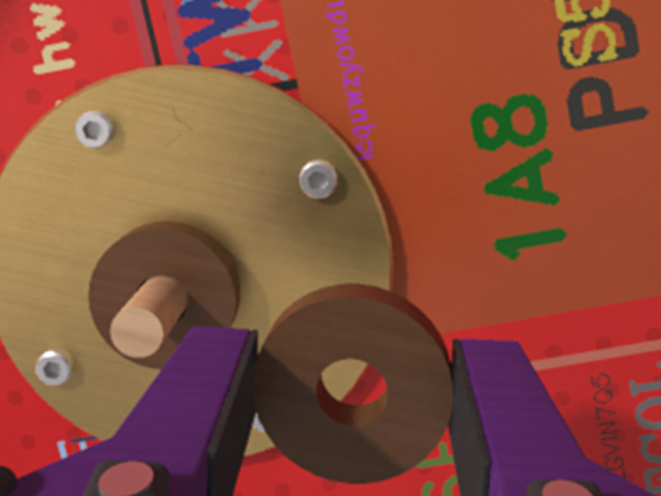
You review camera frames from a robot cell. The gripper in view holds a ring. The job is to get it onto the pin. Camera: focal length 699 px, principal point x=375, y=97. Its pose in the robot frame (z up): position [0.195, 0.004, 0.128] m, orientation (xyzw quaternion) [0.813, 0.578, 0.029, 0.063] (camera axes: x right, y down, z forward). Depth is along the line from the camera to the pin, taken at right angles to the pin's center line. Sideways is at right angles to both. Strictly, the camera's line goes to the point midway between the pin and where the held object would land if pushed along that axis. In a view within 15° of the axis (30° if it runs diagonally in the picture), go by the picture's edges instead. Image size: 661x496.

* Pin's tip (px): x=136, y=332
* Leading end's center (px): x=355, y=373
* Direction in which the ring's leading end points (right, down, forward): [0.08, -0.15, 0.99]
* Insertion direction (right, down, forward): [0.03, -0.14, 0.99]
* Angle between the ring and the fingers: 4.6°
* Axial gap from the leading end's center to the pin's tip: 15.6 mm
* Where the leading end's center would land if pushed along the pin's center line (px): x=360, y=323
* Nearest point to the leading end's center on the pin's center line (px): x=96, y=384
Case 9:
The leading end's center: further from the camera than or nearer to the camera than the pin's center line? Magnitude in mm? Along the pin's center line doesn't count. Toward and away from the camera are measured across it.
17.0 mm nearer
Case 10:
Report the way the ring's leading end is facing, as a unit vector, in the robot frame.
[0.00, 0.05, -1.00]
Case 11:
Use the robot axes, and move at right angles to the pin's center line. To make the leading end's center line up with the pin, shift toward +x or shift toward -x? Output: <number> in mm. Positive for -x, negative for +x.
10.2
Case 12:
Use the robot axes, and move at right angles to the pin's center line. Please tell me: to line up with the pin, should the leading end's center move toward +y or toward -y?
-y
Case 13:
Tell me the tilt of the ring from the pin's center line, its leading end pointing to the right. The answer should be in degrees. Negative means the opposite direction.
2.3
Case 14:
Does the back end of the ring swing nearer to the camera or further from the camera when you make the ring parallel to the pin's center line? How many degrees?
1.9° nearer
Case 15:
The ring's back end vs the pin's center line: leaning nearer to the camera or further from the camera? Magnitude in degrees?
1.9° further
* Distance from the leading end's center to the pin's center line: 37.1 mm
